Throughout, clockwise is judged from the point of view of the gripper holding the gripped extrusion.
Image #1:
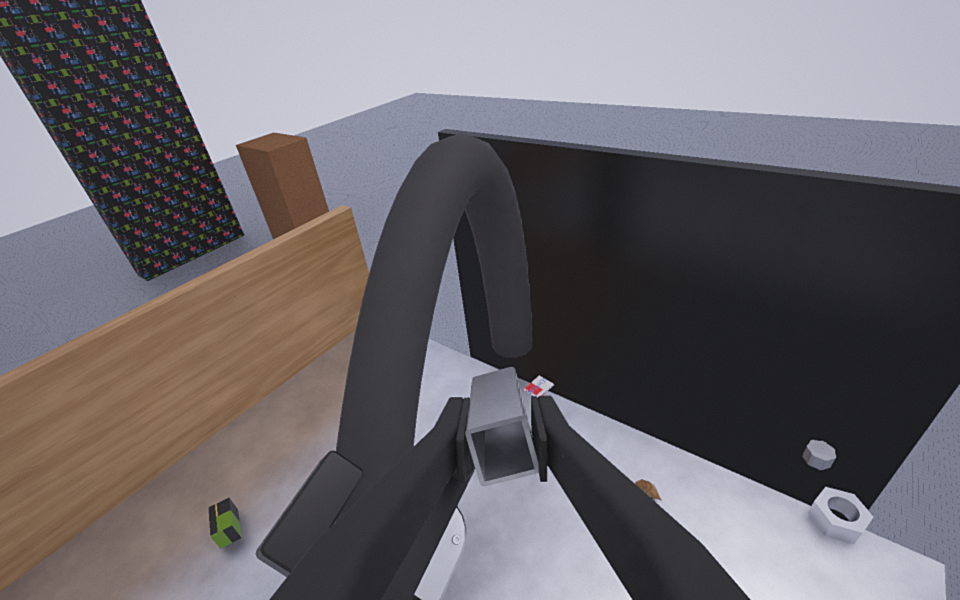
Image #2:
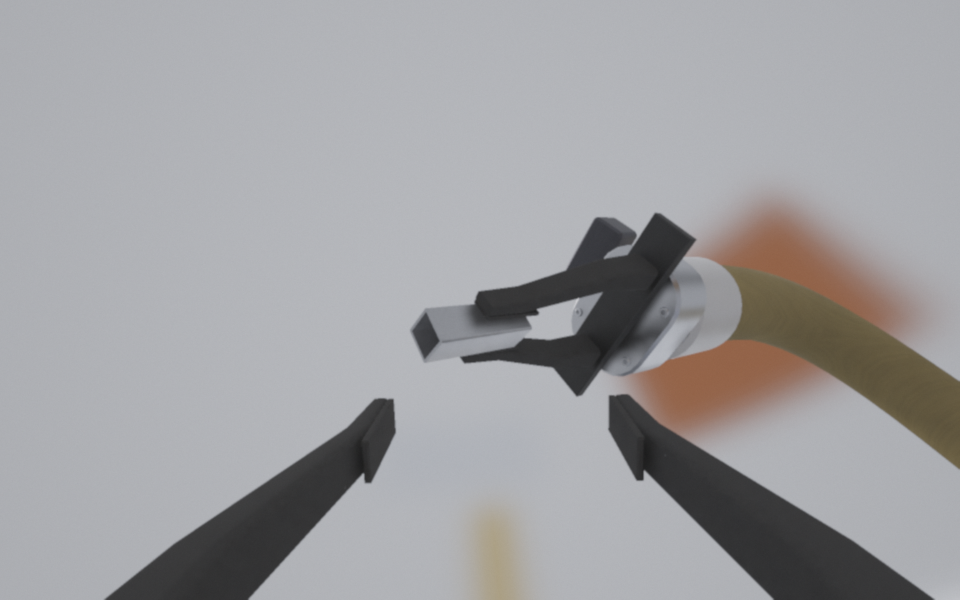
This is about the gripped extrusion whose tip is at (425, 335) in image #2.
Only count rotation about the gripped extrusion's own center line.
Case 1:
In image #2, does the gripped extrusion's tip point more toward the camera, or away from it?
Toward
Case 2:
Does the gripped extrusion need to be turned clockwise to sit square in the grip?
Yes
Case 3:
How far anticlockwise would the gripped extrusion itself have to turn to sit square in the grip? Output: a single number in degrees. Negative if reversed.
-14
